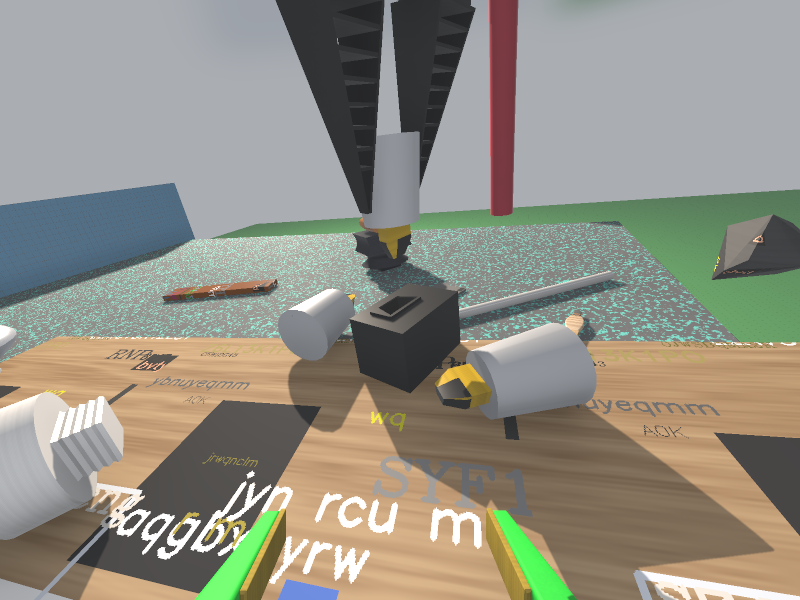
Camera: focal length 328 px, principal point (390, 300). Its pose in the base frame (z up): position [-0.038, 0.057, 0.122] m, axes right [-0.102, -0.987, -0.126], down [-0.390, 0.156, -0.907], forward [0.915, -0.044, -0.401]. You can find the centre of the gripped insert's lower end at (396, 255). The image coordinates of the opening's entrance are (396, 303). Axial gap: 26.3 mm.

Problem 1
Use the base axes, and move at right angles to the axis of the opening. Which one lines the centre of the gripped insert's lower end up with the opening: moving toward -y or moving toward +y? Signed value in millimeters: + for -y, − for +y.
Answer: -4.4

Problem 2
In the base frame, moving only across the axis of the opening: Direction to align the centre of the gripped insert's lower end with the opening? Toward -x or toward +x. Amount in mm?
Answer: -x, 10.3 mm

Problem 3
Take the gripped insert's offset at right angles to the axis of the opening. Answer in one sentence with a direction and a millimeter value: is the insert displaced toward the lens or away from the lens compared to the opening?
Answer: It is displaced 10.6 mm away from the lens.

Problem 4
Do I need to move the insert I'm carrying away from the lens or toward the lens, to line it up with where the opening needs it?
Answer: I need to move it toward the lens.

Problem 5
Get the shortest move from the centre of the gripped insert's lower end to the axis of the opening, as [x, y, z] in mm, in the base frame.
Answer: [-10.3, 4.4, 0.0]

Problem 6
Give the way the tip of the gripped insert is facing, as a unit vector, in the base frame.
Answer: [0.00, 0.00, -1.00]

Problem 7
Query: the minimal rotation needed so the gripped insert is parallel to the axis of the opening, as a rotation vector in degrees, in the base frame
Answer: [0, 0, 0]

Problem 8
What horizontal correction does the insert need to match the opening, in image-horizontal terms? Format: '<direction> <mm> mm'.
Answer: left 3.7 mm

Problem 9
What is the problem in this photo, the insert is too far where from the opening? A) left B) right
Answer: B
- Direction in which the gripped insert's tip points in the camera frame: [0.13, 0.91, 0.40]
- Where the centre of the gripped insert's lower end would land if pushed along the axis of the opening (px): (401, 295)
